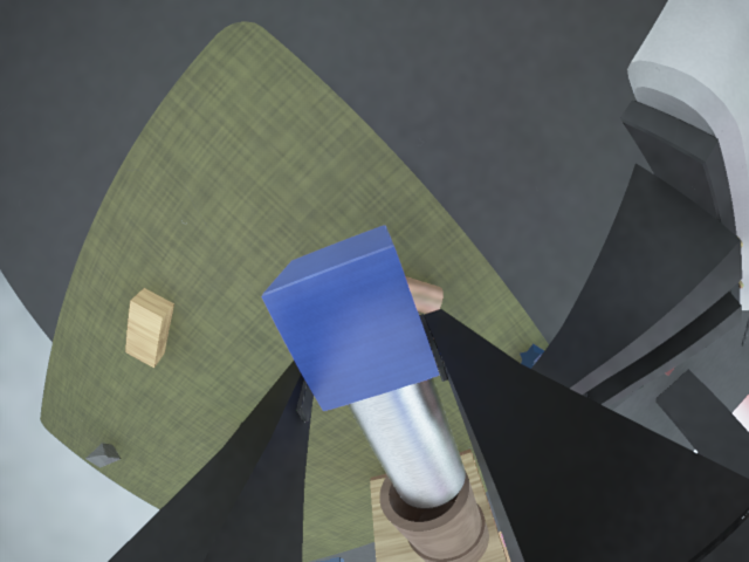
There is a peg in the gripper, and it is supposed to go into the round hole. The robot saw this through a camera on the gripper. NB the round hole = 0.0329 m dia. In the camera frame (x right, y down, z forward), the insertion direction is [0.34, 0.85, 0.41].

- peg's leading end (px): (430, 479)

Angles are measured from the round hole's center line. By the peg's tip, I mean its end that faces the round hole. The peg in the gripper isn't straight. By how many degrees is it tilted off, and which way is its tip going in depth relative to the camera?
7.4°, tip toward the camera

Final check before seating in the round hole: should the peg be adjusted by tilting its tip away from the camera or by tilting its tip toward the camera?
It should be adjusted by tilting its tip 7.4° away from the camera.
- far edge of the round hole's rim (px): (410, 464)
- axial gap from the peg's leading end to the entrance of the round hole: 2.2 mm

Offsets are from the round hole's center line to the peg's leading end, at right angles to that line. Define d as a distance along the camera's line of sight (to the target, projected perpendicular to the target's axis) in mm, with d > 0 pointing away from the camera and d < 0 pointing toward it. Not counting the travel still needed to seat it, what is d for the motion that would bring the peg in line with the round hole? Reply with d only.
-2.3

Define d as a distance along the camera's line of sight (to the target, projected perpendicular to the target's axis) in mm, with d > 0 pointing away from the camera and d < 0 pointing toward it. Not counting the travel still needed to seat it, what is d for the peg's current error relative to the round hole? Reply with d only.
2.3
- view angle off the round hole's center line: 29.3°
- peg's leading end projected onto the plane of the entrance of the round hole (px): (431, 481)

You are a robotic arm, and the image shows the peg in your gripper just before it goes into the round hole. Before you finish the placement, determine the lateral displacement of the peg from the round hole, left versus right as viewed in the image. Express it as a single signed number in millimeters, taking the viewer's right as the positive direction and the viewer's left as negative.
+5.3 mm
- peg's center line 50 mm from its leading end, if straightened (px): (398, 415)
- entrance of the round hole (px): (423, 490)
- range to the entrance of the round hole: 16.0 cm
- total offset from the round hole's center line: 5.8 mm
